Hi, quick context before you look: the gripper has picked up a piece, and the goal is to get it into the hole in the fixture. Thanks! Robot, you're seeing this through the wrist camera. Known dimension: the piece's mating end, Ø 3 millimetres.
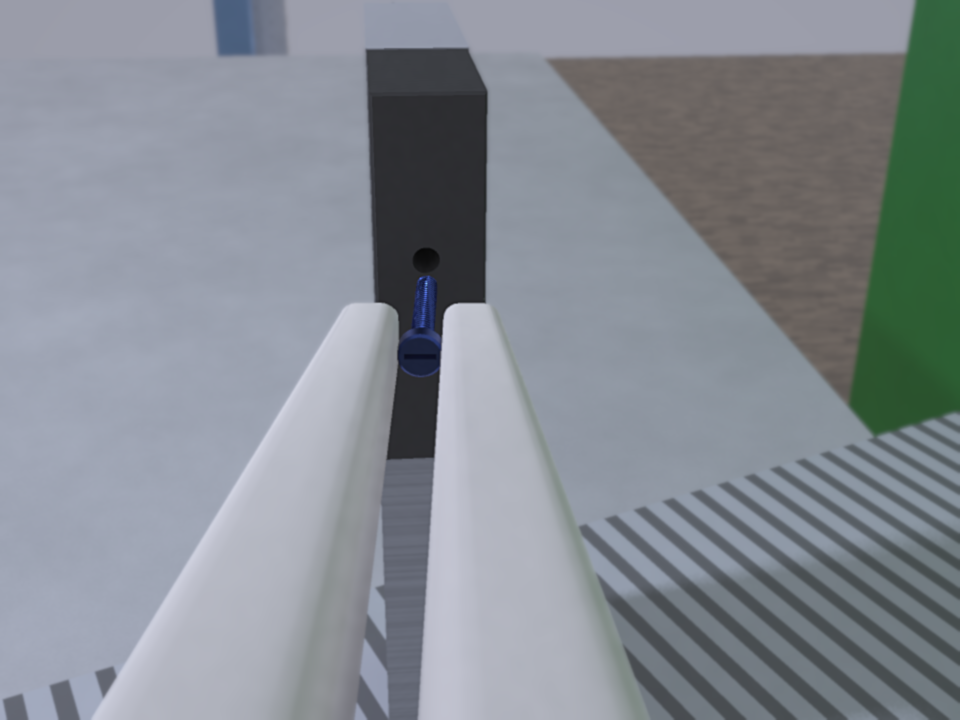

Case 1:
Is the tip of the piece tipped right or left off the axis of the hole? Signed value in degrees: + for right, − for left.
5
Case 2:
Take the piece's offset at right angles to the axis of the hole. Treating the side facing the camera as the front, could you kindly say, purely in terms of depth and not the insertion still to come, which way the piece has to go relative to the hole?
Toward the front
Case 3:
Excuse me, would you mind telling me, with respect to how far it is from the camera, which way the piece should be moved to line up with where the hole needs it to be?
Nearer the camera
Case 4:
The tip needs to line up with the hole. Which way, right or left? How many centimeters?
0.0 cm
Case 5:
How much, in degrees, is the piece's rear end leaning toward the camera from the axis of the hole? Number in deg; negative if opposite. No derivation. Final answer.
0
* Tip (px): (427, 285)
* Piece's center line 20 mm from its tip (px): (421, 348)
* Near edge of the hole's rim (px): (424, 247)
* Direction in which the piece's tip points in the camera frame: [-0.01, -0.44, 0.90]
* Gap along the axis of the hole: 0.4 cm
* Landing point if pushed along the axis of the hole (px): (425, 275)
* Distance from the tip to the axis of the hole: 0.2 cm
